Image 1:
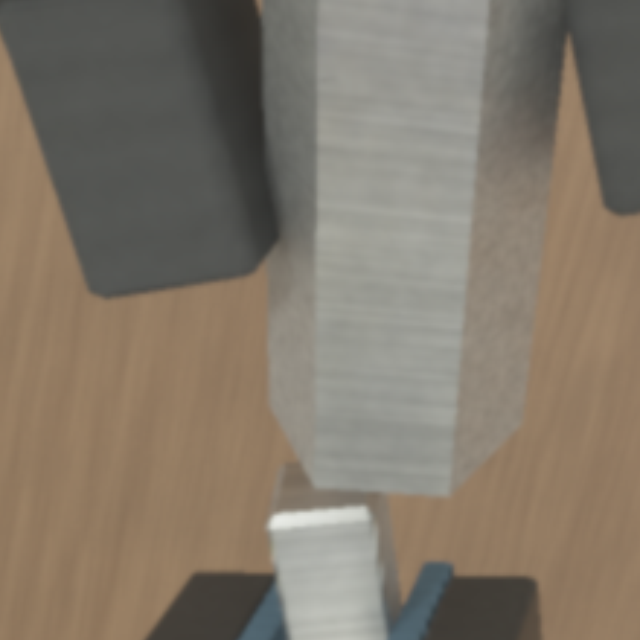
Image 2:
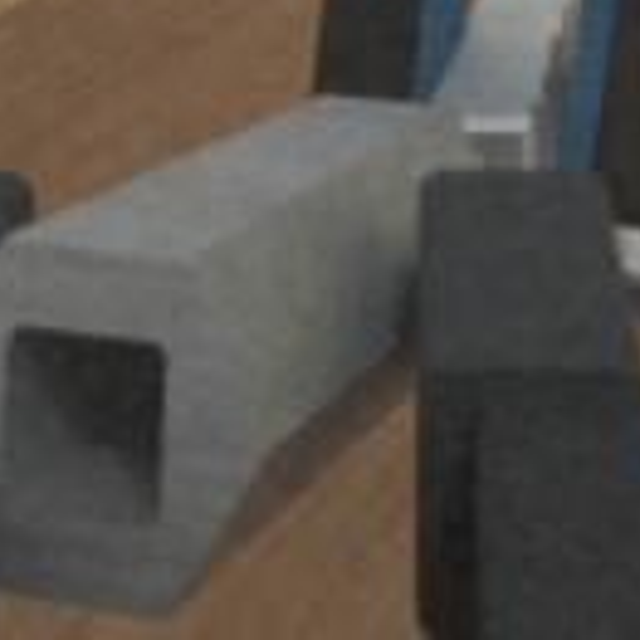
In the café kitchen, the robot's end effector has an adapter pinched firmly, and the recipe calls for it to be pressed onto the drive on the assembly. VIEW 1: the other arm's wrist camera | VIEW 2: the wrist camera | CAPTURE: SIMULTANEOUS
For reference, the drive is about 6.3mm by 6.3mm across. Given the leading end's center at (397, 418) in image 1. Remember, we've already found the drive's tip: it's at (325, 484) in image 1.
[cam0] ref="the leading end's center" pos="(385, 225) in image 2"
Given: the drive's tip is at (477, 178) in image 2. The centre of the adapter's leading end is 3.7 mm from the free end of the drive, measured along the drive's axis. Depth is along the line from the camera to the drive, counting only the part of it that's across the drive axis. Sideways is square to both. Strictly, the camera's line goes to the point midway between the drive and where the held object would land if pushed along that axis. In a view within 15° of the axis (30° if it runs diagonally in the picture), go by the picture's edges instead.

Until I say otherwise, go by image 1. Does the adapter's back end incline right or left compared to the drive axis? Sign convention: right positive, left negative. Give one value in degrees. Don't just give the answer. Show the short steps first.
Leading end at (397, 418)
20 mm back along its center line: (411, 149)
If it were straight, that would be at (360, 120)
The difference has a component of 44.0 px right
At about 19.12 px/mm, that's 44.0 / 19.12 = 2.3 mm
Its back end leans asin(2.3 / 20) = 7° that way, so its leading end points left
Final answer: 7

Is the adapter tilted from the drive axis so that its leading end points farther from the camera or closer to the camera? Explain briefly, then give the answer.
If it were straight, the adapter would be seen about 56° from end-on
It's seen about 46° from end-on
Its back end leans 56 - 46 = 10° closer to the camera, so its leading end points farther from the camera
Final answer: Farther

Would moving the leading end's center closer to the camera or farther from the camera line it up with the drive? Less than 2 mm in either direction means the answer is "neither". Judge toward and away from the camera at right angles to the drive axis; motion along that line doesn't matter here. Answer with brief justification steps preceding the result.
Image 1: leading end at (397, 418), drive at (325, 484)
Image 2: leading end at (385, 225), drive at (477, 178)
Let g be the gap along the axis, d the offset away from image 1's camera, and s the offset to the right in image 1
s ≈ 4.7 mm
In image 1 it looks 3.1 mm out along the axis: 0.81 g + 0.59 d - 0.02 s = 3.1
In image 2 it looks -3.8 mm across the axis (right is positive): 0.54 d - 0.84 s = -3.8
Solving: g = 3.7 mm, d = 0.3 mm
Final answer: neither

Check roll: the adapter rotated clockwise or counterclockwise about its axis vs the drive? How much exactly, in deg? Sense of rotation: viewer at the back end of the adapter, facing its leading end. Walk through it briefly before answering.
Across its leading end, its midline runs from (277, 409) to (514, 427)
Matched to the drive, that would run from (276, 415) to (514, 421)
So it's rolled about 4° clockwise
Final answer: 4° clockwise
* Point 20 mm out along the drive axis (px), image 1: (279, 193)
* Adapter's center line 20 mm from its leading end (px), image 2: (243, 318)
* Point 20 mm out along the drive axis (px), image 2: (420, 333)
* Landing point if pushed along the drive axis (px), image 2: (396, 200)
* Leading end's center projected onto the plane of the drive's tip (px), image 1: (403, 466)

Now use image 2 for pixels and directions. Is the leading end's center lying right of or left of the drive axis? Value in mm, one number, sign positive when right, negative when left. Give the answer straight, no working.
-3.6

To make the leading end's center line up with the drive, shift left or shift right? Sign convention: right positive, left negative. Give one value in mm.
3.6
